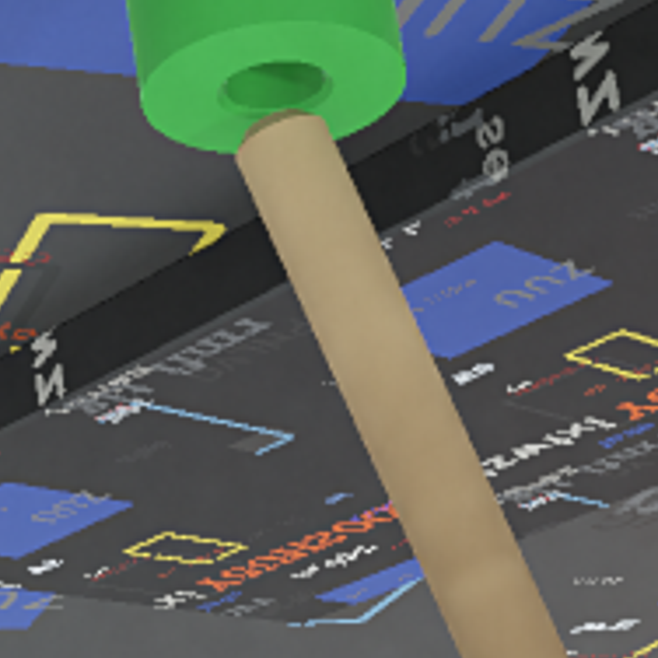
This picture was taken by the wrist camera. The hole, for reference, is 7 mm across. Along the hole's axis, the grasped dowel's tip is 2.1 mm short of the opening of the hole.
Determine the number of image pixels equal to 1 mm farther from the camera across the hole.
7.1

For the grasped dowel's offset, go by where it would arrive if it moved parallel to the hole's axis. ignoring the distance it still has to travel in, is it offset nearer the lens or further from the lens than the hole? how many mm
further from the lens, 1 mm

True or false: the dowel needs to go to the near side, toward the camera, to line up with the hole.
True

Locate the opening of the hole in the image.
[275, 91]

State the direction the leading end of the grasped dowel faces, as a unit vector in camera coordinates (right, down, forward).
[-0.41, -0.91, 0.03]

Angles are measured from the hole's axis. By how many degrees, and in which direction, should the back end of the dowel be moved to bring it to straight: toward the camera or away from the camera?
6°, toward the camera

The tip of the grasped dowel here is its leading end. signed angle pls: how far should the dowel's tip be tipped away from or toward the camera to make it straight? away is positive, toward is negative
+6°

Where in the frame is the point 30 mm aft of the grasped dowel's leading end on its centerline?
[453, 521]

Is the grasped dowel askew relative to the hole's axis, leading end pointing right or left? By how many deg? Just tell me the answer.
left, 15 deg

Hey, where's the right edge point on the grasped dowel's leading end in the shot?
[303, 113]

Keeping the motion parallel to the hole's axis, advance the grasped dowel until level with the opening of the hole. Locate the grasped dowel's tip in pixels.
[269, 97]

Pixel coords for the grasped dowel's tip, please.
[273, 125]

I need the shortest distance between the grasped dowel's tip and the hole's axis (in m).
0.001 m
